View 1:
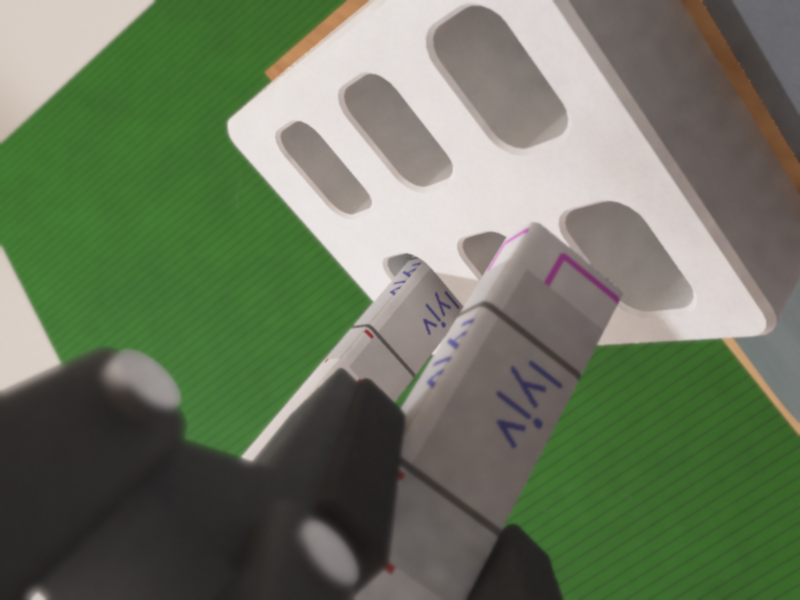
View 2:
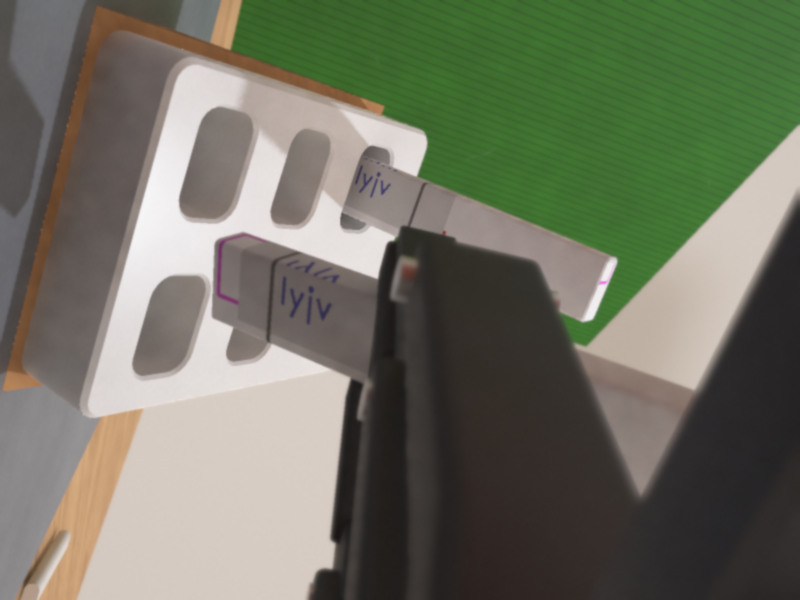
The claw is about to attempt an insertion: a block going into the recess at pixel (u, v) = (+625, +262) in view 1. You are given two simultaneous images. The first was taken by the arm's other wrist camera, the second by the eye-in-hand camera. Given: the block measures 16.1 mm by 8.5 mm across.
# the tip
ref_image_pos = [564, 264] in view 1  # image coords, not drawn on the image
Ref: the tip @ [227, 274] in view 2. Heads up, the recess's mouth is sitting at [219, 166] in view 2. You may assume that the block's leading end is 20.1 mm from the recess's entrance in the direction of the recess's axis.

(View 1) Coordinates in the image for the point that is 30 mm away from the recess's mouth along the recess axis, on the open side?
[535, 397]
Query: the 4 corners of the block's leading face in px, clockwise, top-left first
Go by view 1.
[508, 238], [536, 220], [623, 291], [590, 304]
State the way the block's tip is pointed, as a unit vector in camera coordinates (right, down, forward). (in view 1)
[0.51, -0.76, 0.40]
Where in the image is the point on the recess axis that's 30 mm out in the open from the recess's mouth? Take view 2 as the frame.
[330, 217]
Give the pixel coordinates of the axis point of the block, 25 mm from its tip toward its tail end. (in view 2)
[333, 316]
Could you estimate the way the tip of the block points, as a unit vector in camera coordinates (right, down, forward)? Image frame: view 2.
[-0.84, -0.30, 0.46]
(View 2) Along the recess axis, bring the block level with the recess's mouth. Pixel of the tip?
[155, 235]
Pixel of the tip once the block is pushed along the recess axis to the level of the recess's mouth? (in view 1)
[630, 172]
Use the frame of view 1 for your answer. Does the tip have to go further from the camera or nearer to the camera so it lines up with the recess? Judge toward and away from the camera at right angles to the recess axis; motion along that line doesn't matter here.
Further
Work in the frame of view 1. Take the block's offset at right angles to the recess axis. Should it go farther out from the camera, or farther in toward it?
Farther out from the camera, 19 mm.
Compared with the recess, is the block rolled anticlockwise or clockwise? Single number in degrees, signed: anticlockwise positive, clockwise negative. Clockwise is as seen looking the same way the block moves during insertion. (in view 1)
13
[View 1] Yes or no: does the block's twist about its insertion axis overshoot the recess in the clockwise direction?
No
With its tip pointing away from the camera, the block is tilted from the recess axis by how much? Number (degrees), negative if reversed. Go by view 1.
-3
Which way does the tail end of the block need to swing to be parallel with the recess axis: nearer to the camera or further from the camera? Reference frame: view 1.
Nearer
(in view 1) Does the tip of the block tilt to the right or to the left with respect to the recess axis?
Left
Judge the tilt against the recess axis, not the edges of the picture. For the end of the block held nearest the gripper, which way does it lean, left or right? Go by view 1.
right
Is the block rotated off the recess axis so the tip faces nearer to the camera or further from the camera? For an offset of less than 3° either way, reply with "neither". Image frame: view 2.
neither
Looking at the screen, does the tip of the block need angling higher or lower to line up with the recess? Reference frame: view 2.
Higher
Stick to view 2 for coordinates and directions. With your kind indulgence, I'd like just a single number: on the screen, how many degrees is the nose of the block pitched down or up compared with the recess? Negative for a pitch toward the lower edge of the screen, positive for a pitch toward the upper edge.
-6°
